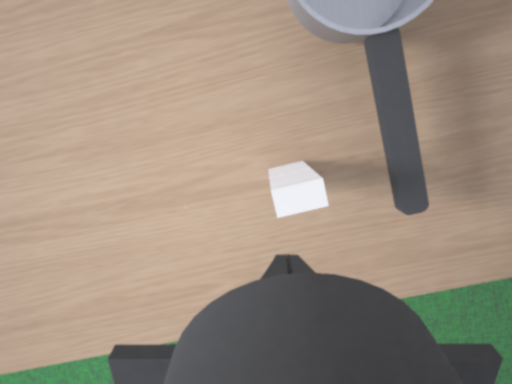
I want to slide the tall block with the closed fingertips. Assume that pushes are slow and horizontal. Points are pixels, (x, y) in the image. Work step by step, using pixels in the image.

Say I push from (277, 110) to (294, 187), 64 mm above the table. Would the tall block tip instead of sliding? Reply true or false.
Center of mass: (292, 183)
The push is 64 mm up, and the edge of the base is 9 mm past the center of mass.
Tipping takes table friction over about 0.1, and most tables have more.
Answer: true
